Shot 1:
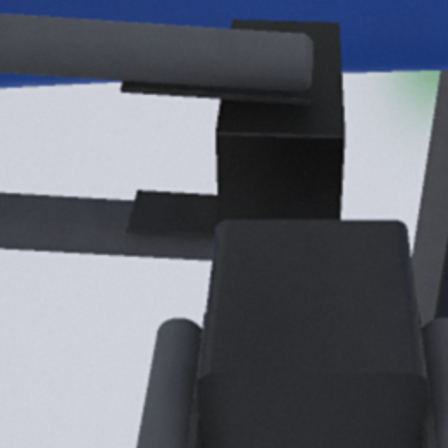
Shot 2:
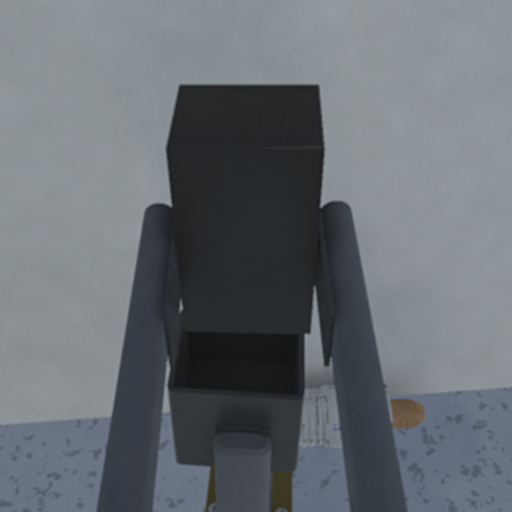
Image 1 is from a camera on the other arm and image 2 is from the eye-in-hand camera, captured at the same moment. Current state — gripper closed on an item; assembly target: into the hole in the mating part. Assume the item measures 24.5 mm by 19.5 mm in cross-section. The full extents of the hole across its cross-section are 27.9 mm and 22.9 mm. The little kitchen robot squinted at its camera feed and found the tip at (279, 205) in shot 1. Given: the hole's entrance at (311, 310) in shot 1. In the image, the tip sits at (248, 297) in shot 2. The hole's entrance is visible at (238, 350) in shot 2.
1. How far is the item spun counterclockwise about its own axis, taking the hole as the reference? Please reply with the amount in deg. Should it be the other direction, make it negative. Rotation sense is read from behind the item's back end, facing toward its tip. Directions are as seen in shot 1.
2
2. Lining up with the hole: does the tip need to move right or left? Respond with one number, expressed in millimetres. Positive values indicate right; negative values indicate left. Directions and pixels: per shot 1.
5
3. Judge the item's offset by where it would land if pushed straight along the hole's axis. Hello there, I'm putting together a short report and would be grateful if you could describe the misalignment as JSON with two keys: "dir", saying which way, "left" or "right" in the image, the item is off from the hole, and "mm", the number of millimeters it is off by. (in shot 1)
{"dir": "left", "mm": 5}
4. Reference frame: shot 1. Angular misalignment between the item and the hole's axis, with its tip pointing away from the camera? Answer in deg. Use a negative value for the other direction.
-1
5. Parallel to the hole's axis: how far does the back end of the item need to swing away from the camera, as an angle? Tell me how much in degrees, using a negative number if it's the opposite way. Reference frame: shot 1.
-1
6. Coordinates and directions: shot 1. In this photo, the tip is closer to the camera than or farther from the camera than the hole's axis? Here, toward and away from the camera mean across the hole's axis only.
closer
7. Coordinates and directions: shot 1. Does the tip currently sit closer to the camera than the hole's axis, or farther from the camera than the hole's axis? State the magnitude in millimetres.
closer, 2 mm
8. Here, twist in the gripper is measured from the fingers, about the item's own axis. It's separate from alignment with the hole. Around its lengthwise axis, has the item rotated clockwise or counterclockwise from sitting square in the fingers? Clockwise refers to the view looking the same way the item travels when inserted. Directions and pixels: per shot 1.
clockwise
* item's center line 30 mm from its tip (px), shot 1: (283, 116)
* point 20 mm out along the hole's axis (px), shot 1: (311, 230)
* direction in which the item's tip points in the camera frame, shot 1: [0.00, 0.62, -0.78]
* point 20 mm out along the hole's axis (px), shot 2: (238, 290)
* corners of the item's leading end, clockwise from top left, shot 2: (193, 263), (307, 265), (310, 335), (184, 332)
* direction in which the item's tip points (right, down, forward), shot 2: [0.03, 0.75, 0.66]
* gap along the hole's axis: 23 mm
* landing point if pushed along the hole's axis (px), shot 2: (248, 368)
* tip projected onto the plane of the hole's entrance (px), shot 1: (275, 296)
